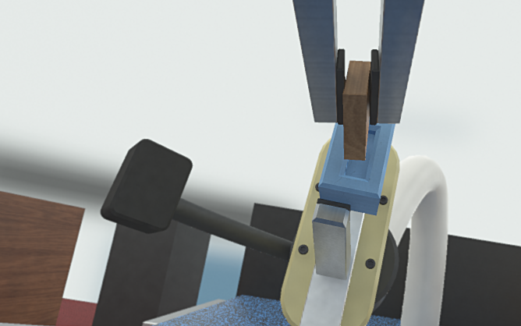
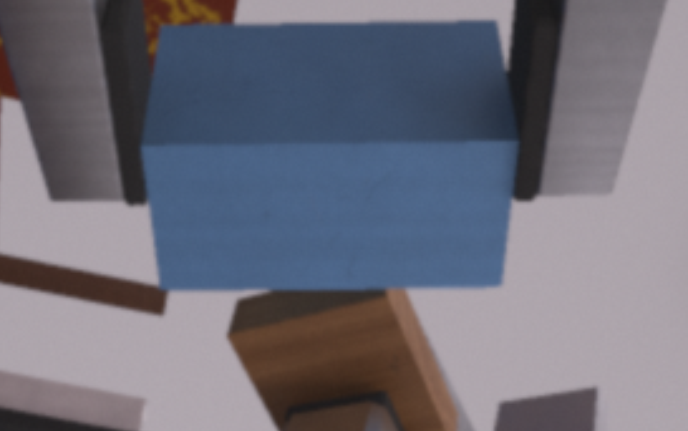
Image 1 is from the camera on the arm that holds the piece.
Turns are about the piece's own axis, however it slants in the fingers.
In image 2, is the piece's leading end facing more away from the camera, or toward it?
toward
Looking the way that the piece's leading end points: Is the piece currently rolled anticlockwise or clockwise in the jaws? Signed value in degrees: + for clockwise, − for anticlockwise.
+4
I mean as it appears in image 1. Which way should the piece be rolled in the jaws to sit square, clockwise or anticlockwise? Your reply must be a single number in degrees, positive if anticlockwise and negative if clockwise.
+4
